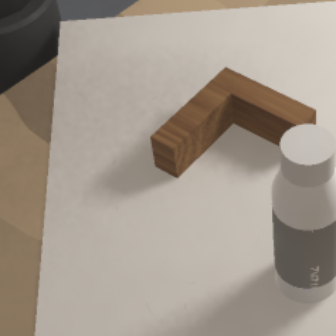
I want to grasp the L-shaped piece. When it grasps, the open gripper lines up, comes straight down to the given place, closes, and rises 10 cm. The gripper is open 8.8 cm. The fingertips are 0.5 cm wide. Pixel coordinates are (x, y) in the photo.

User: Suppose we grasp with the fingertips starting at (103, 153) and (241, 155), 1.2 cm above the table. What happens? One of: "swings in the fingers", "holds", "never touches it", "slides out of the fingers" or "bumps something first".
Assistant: holds
